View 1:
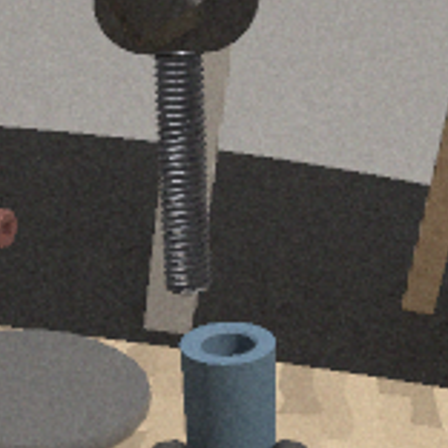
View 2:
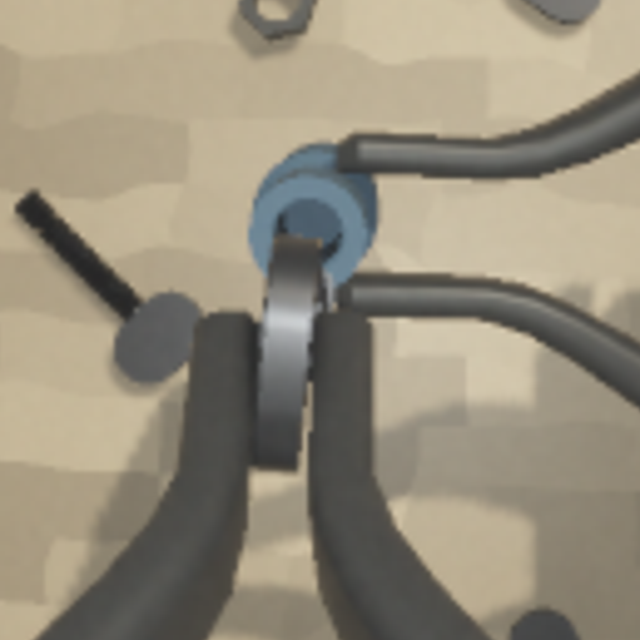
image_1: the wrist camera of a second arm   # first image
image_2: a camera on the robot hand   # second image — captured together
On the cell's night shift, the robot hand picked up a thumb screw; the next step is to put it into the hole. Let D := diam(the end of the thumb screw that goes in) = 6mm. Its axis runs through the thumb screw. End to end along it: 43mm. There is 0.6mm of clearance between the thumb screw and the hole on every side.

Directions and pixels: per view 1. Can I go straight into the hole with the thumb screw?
Not yet. Move the thumb screw 4.7 mm right. Then push it straight in.
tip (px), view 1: (188, 286)
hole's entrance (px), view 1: (227, 342)
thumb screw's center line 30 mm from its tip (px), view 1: (178, 51)
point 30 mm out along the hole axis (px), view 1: (221, 117)
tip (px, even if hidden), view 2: (306, 290)
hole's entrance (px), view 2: (307, 235)
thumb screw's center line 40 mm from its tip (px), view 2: (283, 363)
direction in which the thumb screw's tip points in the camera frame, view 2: [0.01, -0.17, 0.99]
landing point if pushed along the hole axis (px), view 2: (309, 279)
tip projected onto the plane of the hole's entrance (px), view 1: (191, 344)
